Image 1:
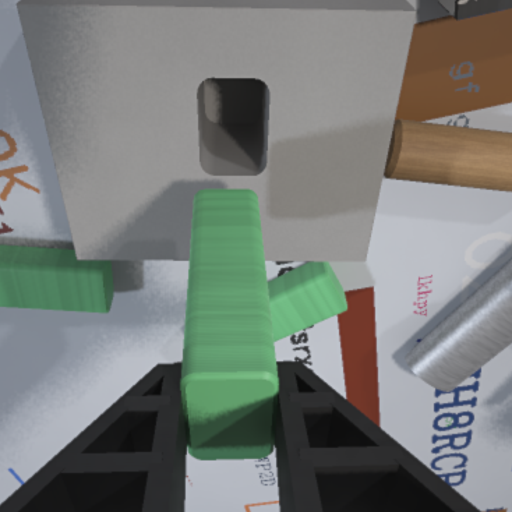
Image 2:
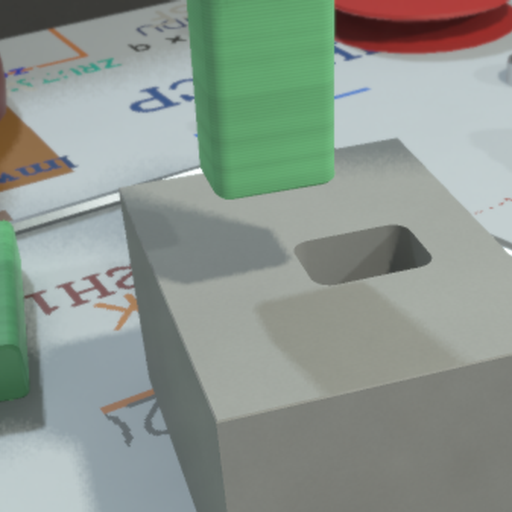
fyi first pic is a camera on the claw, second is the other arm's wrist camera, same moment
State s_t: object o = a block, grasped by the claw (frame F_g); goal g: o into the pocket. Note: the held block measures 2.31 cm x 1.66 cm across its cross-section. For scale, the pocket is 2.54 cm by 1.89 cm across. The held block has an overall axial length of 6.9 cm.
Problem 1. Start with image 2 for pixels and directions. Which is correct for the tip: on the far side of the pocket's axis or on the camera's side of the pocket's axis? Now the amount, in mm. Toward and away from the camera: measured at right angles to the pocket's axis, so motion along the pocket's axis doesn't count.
camera's side, 3 mm

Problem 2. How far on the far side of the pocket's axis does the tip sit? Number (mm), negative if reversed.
-3

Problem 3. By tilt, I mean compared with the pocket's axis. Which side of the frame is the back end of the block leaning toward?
Right

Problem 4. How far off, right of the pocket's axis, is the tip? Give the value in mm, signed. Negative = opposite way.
-18

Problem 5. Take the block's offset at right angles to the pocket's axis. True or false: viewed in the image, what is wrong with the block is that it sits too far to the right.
False
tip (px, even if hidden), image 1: (226, 229)
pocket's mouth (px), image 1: (233, 130)
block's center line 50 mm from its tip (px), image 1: (229, 351)
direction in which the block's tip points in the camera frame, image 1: [-0.04, -0.71, 0.71]
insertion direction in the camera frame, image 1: [-0.02, -0.72, 0.69]
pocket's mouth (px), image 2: (362, 253)
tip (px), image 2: (266, 174)
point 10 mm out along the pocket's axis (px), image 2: (361, 209)
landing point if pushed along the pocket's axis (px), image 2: (273, 266)
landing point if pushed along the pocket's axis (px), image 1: (227, 193)

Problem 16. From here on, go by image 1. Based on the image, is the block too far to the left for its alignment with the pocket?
Yes
